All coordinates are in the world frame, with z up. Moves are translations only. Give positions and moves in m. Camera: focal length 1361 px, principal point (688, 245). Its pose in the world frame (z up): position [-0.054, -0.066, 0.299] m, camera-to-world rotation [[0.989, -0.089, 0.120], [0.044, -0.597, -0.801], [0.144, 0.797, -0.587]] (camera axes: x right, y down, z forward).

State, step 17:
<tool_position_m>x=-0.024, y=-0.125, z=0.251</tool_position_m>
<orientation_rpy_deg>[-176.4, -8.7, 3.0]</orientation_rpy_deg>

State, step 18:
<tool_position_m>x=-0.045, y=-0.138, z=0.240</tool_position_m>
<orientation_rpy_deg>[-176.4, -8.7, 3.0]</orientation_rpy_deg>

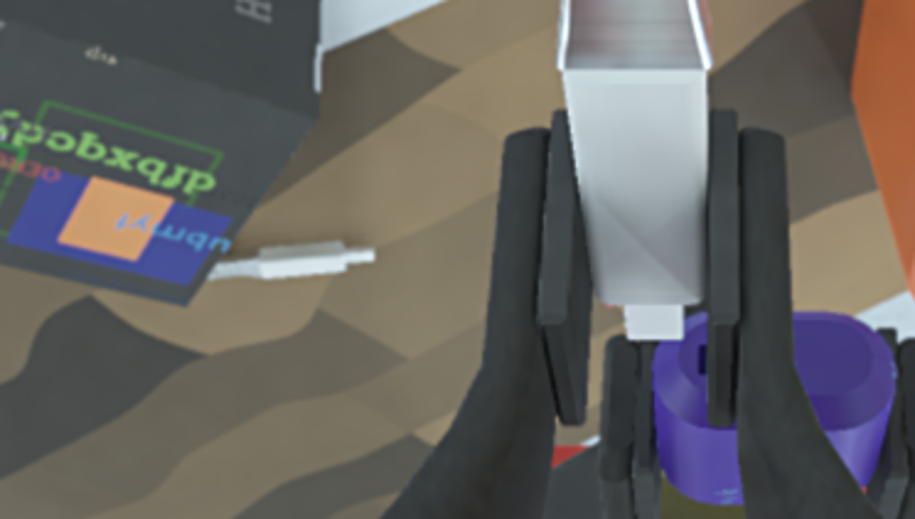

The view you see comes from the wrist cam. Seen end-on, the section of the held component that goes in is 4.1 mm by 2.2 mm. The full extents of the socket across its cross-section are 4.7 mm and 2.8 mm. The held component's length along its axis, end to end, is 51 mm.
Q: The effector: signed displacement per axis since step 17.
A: x=-0.021, y=-0.013, z=-0.011
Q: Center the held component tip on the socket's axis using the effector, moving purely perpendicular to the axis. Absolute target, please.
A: x=-0.040, y=-0.138, z=0.241
